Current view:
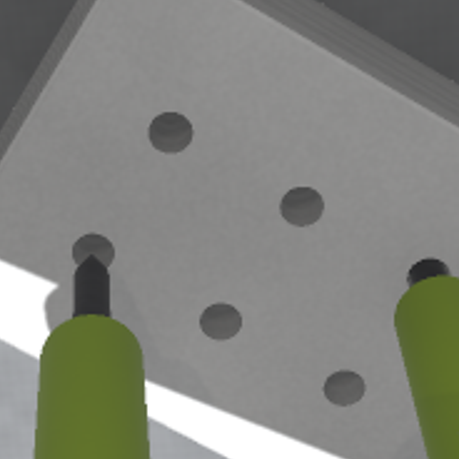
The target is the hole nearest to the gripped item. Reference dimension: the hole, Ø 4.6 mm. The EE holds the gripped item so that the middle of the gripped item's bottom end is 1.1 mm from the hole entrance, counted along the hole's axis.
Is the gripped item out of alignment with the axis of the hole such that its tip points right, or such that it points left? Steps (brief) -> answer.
Tip at (91, 256)
30 mm back along its center line: (91, 386)
If it were straight, that would be at (73, 403)
The difference has a component of 16.2 px right
At about 11.25 px/mm, that's 16.2 / 11.25 = 1.4 mm
Its back end leans asin(1.4 / 30) = 3° that way, so its tip points left
Final answer: left
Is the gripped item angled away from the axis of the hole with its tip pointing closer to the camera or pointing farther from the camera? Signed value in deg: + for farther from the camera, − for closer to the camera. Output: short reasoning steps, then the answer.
If it were straight, the gripped item would be seen about 26° from end-on
It's seen about 23° from end-on
Its back end leans 26 - 23 = 3° closer to the camera, so its tip points farther from the camera
Final answer: 3
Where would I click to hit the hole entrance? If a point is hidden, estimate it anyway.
(93, 253)
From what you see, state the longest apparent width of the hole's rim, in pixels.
43 px
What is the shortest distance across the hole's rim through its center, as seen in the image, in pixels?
38 px
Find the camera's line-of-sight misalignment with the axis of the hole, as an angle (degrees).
26 deg
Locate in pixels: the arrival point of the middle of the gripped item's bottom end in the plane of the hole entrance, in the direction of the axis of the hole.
(92, 252)
